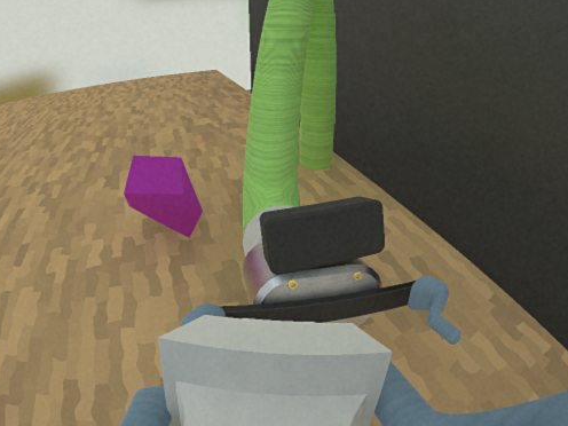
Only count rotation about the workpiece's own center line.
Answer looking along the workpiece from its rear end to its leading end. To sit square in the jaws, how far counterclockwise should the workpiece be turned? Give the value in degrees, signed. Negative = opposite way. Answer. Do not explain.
8

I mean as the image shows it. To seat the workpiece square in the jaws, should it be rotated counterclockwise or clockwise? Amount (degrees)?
8 deg counterclockwise

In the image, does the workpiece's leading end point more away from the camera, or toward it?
Away
